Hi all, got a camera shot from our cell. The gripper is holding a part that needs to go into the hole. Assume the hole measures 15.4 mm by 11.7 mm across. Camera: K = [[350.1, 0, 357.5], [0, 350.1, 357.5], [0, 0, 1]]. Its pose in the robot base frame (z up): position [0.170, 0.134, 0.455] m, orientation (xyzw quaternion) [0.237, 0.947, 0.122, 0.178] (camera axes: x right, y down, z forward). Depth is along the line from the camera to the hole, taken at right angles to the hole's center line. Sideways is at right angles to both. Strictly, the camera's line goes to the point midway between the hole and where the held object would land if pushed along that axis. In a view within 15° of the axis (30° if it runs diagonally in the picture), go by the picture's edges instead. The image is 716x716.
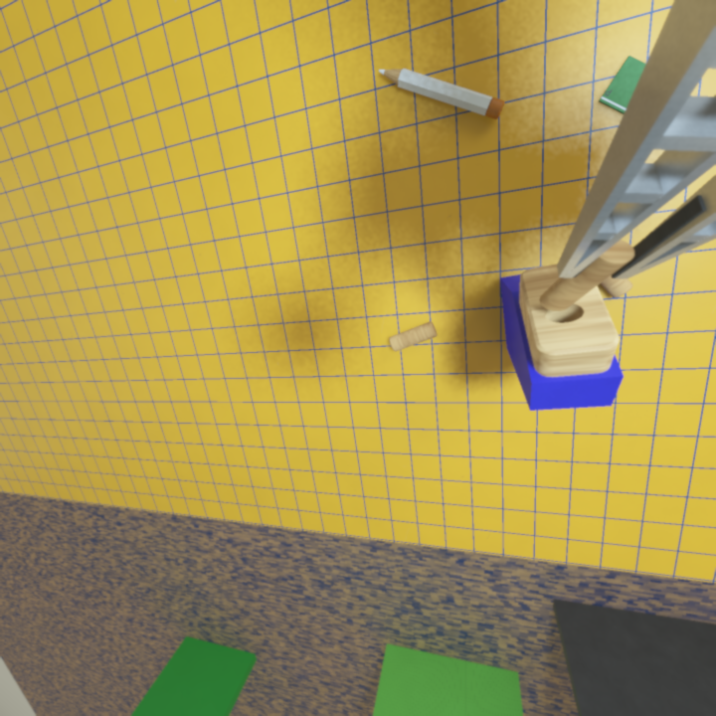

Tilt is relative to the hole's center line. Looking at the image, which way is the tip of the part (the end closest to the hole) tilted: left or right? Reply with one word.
left

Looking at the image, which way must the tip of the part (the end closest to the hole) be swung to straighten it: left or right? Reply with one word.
right

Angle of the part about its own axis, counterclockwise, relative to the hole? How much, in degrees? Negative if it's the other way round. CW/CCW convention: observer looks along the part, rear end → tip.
3

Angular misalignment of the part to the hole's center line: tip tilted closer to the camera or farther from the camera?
Farther

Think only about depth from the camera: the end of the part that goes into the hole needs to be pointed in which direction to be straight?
Toward the camera

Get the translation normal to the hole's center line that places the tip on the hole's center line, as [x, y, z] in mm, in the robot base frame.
[-3.1, 2.6, 2.1]

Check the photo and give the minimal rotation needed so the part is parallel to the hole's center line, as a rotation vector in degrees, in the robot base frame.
[21, 6, 18]

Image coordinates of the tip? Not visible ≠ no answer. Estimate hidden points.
(553, 302)

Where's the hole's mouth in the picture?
(563, 312)

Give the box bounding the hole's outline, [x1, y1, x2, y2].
[544, 303, 584, 323]

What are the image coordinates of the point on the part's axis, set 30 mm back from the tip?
(600, 262)

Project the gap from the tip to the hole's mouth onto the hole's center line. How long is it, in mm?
5.0 mm

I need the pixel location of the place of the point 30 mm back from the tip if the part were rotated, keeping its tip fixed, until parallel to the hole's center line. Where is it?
(560, 245)

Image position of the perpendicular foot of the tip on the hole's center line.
(565, 304)

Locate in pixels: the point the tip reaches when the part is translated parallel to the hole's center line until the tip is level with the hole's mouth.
(552, 310)
